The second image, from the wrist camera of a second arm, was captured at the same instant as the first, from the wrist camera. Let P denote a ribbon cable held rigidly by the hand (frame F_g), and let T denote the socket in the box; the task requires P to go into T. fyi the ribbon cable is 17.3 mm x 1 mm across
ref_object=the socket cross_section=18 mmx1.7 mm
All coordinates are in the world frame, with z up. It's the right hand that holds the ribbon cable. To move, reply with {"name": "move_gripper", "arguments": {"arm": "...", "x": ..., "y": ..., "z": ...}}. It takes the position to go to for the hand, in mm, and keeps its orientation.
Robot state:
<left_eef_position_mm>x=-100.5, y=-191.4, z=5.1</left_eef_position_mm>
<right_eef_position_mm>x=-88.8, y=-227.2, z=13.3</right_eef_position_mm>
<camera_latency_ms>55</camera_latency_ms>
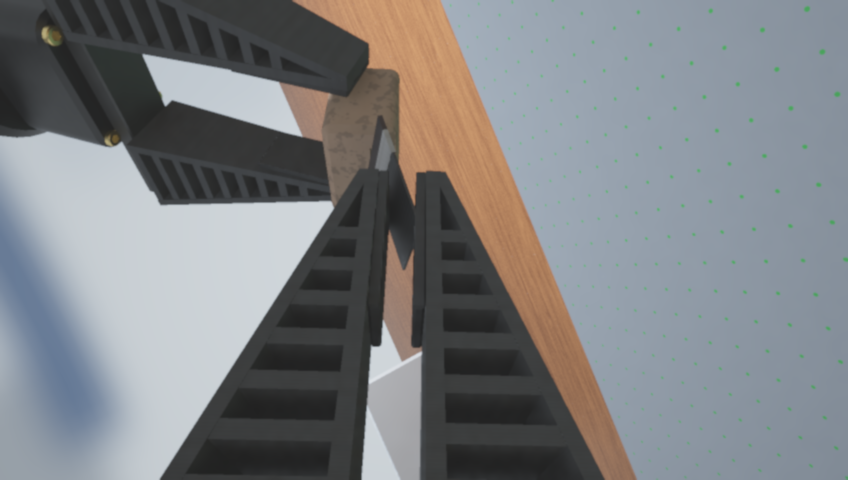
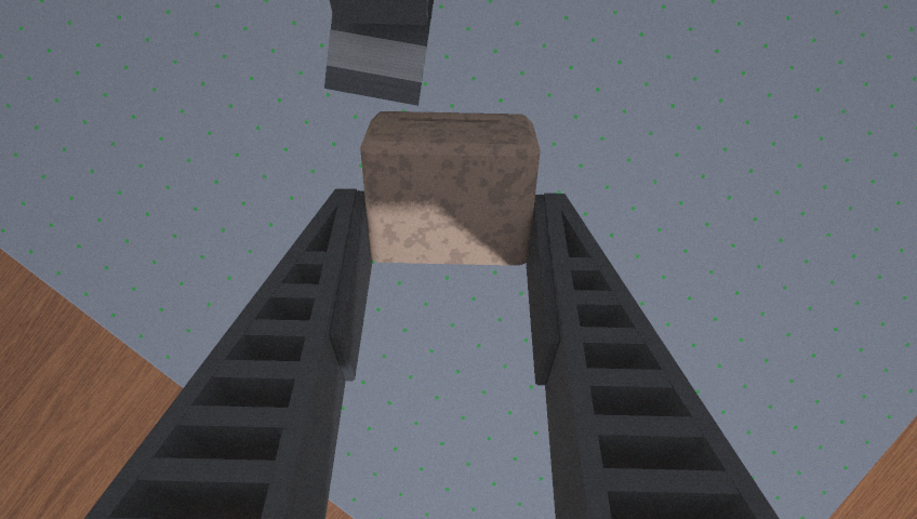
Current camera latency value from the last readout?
55 ms
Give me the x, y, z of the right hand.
x=-88.8, y=-227.2, z=13.3
